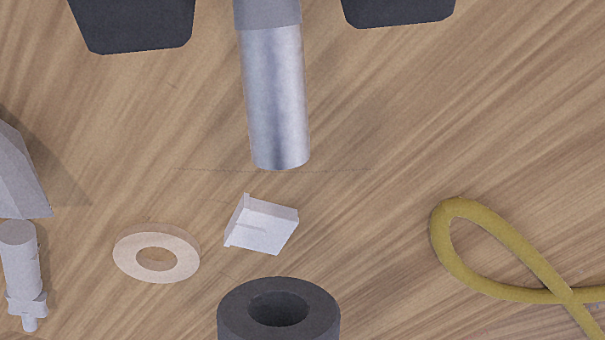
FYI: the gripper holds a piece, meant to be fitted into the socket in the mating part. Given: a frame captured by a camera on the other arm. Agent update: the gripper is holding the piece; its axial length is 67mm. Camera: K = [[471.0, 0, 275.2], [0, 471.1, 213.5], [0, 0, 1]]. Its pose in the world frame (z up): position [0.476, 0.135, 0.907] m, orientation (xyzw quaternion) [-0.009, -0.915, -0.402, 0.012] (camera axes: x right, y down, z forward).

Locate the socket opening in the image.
[278, 307]
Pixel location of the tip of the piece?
[281, 159]
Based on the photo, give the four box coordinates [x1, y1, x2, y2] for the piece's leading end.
[252, 148, 310, 170]
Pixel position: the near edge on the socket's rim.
[278, 326]
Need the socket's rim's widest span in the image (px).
60 px
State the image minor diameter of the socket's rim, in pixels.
36 px
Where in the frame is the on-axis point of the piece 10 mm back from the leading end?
[271, 57]
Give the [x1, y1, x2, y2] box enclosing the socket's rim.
[248, 290, 308, 325]
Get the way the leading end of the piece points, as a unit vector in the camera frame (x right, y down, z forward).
[0.09, 0.88, 0.47]
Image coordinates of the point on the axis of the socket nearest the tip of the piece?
[278, 178]
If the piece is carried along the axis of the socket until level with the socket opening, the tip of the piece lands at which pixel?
[280, 277]
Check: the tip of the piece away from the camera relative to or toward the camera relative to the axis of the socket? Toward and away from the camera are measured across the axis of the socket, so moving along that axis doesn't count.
away
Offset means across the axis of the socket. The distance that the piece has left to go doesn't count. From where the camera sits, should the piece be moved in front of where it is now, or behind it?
in front
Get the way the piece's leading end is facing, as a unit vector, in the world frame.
[-0.08, 0.94, 0.33]
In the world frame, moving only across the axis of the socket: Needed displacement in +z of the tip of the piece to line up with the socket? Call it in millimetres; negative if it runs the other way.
5.3
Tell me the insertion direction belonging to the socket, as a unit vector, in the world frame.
[0.02, 0.92, 0.39]
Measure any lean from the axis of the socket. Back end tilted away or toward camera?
toward
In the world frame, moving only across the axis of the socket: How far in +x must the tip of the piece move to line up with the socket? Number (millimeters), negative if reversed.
0.4
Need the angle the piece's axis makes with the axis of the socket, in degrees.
7 degrees
